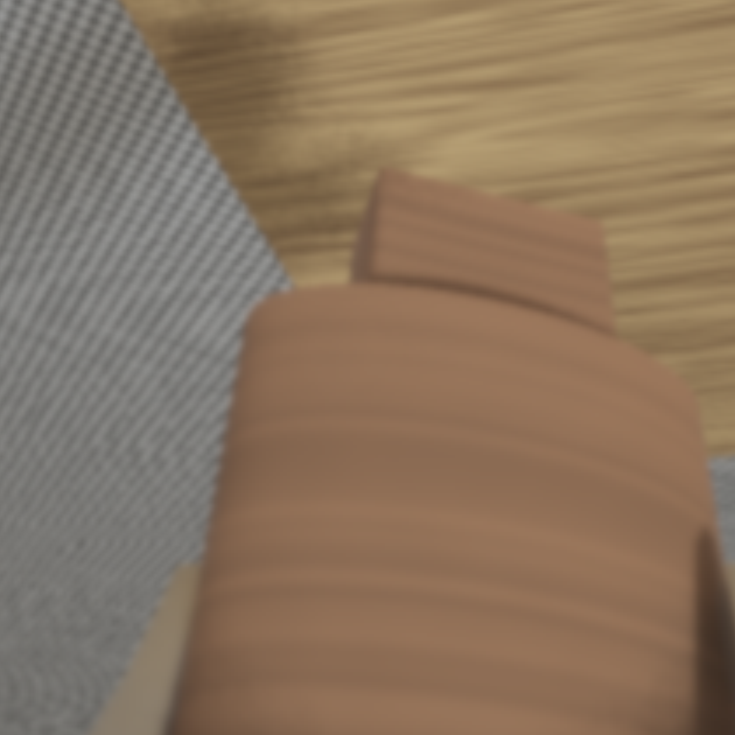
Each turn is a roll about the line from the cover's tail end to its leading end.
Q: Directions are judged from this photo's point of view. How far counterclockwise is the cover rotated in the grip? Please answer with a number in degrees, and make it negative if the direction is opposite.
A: -17
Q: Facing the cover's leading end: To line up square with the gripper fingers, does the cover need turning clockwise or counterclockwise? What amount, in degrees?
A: 17 deg clockwise
